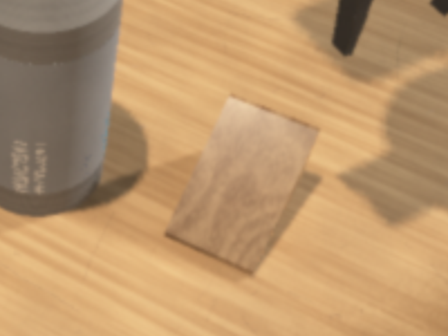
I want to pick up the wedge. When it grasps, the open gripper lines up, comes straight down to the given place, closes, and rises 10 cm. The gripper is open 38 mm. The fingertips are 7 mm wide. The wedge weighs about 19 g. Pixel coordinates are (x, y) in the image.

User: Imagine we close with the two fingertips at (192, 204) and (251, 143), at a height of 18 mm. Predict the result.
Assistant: A finger hits the wedge on the way in.
